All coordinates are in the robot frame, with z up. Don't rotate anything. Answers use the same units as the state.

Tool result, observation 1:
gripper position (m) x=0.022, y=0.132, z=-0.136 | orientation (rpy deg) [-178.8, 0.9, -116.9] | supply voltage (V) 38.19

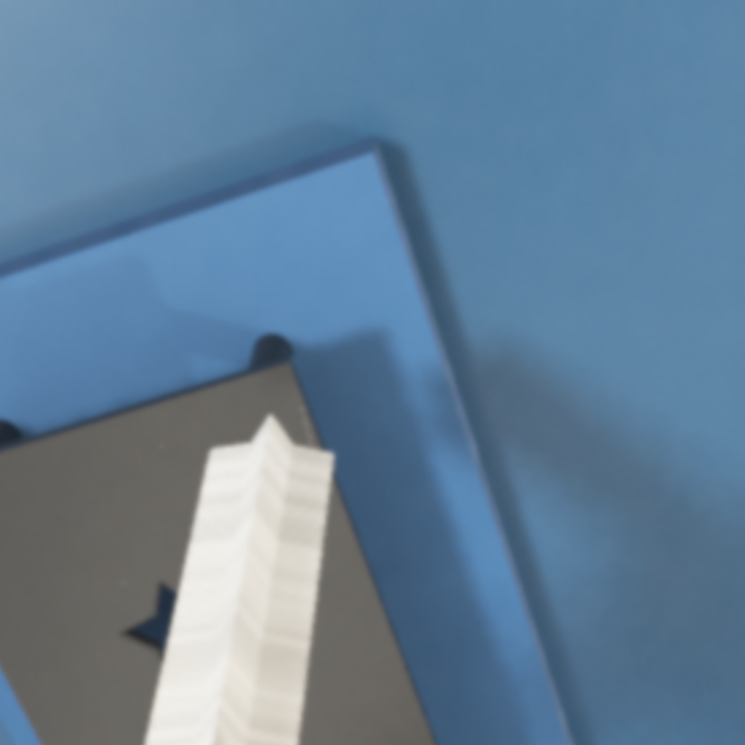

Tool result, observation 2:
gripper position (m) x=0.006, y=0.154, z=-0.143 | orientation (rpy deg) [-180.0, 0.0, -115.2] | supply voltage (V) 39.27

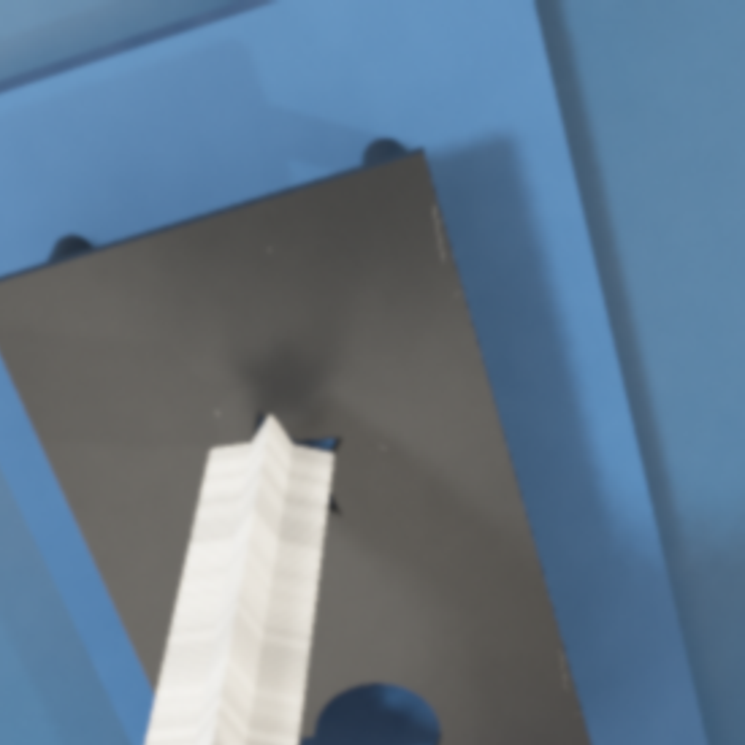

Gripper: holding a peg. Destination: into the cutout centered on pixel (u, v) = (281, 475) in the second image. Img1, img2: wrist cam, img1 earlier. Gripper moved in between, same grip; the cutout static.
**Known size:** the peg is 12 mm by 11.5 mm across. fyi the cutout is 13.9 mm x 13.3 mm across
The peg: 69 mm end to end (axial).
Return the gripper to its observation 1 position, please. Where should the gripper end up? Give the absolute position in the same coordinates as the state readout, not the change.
x=0.022, y=0.132, z=-0.136
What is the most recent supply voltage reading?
39.27 V
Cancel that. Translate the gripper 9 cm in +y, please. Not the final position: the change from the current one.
x=0.000, y=0.090, z=0.000
